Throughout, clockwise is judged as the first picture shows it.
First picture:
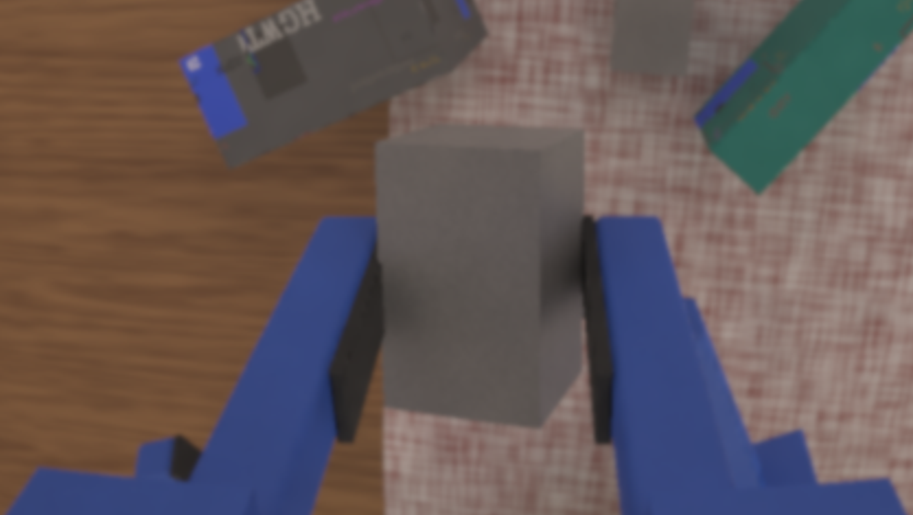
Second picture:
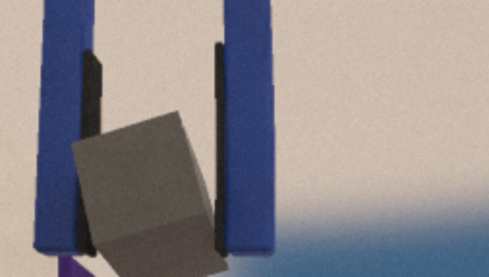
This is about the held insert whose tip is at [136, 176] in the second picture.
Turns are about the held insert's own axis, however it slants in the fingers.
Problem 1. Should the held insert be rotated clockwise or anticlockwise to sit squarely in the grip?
anticlockwise
